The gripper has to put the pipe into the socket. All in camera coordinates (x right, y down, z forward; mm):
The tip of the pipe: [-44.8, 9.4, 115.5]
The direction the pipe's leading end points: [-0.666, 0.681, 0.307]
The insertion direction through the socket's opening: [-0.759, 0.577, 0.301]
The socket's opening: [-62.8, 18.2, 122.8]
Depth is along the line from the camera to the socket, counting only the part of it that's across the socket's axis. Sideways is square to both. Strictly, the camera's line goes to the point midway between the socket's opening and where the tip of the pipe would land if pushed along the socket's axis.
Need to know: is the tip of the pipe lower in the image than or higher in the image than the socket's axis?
Lower

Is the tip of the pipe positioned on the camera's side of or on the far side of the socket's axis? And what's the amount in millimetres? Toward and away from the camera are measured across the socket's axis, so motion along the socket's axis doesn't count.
1.8 mm to the camera's side

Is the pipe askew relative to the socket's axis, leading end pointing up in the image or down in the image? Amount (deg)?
8° down
